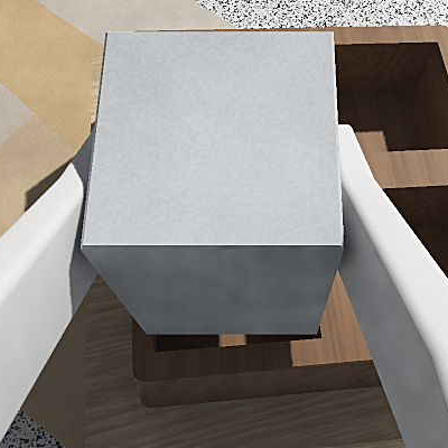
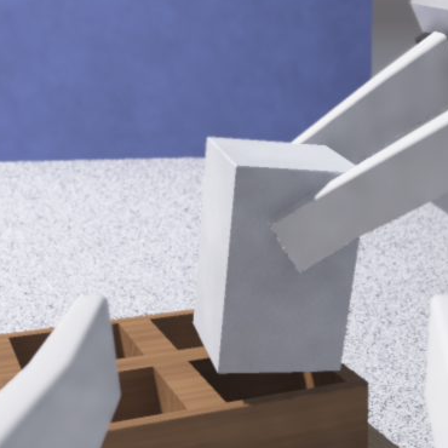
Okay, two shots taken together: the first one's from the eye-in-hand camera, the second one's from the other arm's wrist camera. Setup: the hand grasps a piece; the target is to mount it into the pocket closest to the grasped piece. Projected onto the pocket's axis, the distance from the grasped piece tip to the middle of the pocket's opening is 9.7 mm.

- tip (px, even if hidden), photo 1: [233, 253]
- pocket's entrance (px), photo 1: [231, 266]
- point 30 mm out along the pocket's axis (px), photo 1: [237, 221]
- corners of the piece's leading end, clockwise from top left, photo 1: [159, 181], [310, 181], [314, 332], [149, 332]
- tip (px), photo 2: [264, 347]
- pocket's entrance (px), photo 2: [264, 371]
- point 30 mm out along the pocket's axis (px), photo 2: [262, 295]
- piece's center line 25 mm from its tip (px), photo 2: [270, 285]
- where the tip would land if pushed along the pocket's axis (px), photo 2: [264, 371]
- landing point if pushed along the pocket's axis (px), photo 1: [231, 266]
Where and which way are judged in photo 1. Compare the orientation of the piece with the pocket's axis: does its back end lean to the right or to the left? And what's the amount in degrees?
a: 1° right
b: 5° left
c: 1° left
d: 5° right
b
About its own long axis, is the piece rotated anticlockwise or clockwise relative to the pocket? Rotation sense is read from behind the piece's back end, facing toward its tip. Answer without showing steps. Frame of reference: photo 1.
clockwise
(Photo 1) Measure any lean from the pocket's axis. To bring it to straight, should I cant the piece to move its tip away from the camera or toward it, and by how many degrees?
Tip toward the camera, 7°
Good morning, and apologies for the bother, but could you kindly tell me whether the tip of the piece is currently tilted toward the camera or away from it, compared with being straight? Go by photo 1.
Away
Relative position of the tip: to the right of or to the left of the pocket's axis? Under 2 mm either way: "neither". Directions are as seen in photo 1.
neither
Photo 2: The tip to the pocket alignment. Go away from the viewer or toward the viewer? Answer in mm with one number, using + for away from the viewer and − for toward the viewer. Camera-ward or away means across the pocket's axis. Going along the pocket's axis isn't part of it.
0
